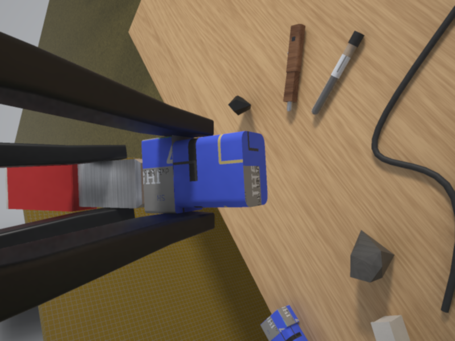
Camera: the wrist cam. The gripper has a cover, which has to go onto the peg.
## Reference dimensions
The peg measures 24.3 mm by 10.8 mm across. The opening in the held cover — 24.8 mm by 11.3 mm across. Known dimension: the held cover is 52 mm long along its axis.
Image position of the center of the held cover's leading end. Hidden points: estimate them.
[158, 176]
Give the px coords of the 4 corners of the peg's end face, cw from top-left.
[140, 162], [150, 162], [152, 202], [142, 203]
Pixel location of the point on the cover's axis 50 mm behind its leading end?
[251, 169]
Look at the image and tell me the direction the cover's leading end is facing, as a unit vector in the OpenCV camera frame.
[-0.84, 0.06, 0.53]
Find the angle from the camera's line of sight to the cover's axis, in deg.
46 deg
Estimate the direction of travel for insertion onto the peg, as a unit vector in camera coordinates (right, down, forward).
[-0.85, 0.03, 0.53]
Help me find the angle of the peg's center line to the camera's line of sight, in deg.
44 deg
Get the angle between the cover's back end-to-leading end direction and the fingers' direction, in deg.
90 deg
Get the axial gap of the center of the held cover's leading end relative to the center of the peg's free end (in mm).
12.4 mm
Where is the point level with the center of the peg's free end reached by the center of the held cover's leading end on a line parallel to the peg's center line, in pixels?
[139, 176]
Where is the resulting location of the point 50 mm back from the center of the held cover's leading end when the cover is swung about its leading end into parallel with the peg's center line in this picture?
[251, 172]
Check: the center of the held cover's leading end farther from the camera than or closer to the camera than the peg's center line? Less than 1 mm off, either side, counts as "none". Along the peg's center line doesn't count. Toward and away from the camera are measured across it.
Closer
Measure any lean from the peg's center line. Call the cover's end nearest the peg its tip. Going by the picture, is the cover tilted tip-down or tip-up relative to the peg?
tip-down
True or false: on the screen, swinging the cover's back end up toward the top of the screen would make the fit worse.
True
